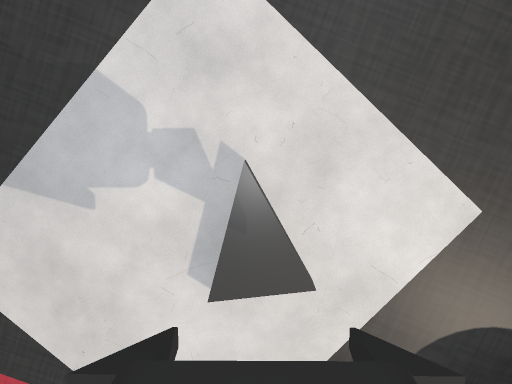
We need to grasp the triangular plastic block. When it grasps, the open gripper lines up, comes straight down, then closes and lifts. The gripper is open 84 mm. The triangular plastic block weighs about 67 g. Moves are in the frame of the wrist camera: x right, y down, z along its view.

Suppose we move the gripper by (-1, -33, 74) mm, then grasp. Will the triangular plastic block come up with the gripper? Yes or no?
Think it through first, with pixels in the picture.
Open fingertips: (200, 245) and (318, 245)
Their height above the table: 7 mm
Way in: clear.
The fingers overlap it by 13 mm from their tips.
Width at the pads: 56 mm
Once gripped, the pads press on it about 20° from head-on.
Weight: about 67 g
Center of mass: (256, 248), 1 mm horizontally from the middle of where it's gripped
The pads can hold that.
Answer: Yes
